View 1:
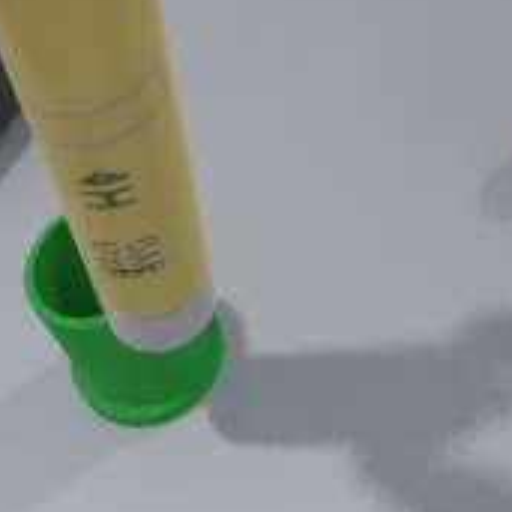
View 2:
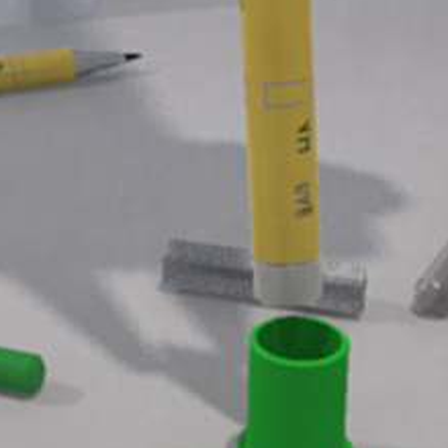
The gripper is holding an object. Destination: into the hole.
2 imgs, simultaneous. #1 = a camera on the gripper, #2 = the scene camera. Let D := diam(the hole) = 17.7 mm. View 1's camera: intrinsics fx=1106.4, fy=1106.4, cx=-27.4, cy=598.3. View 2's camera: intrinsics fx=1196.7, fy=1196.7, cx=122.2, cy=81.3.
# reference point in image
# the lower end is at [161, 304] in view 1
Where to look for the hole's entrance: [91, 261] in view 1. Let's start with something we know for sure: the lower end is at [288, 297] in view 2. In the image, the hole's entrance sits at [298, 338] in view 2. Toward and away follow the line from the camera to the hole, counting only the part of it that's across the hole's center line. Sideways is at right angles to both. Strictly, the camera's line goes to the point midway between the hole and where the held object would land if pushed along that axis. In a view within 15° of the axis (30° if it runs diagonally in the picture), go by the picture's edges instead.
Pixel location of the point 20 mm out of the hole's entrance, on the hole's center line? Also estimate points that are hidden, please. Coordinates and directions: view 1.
[40, 176]
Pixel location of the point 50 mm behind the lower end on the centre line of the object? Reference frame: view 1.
[82, 38]
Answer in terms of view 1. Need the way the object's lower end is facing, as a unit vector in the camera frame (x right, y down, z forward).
[0.30, 0.24, 0.92]
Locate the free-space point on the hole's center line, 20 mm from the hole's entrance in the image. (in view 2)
[301, 250]
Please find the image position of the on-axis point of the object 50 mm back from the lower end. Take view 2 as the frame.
[278, 72]
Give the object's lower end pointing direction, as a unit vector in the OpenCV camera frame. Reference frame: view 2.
[0.07, 0.98, 0.20]
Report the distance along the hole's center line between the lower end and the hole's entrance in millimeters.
2 mm
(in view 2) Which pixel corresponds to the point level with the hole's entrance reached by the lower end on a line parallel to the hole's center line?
[288, 305]
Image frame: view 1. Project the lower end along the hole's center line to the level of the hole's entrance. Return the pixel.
[164, 311]
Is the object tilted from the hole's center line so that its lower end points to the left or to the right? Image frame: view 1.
Left
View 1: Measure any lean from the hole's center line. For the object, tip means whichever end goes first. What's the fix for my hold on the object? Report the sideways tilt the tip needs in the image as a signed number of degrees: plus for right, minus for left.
5°
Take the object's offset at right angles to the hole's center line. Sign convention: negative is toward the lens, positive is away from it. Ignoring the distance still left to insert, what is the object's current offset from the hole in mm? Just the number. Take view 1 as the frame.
-13
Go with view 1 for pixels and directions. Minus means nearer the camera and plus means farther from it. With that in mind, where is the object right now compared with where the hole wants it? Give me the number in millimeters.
-13 mm
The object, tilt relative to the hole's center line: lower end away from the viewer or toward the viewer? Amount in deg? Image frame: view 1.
Away, 5 deg
